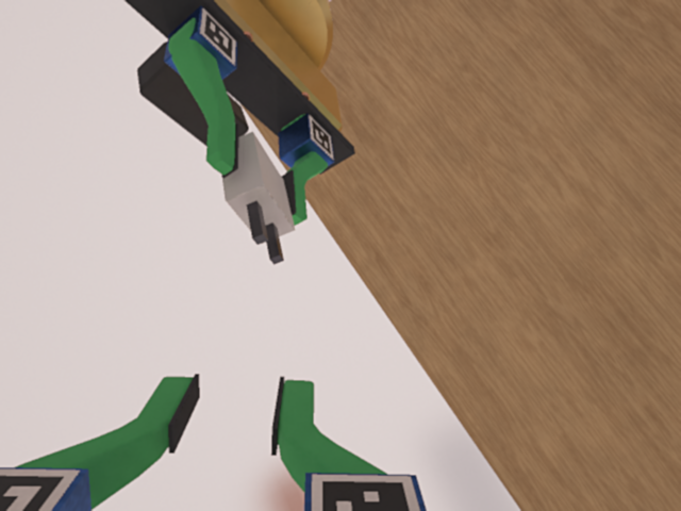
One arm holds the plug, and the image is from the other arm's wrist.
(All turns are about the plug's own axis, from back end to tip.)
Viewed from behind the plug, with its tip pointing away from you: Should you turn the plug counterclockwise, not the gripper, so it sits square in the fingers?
no
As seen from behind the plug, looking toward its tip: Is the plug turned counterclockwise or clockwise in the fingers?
counterclockwise
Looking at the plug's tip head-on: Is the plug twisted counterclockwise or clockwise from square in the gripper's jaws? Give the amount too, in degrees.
clockwise, 17°
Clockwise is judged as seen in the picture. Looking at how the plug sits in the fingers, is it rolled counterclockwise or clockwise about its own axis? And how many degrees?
clockwise, 17°
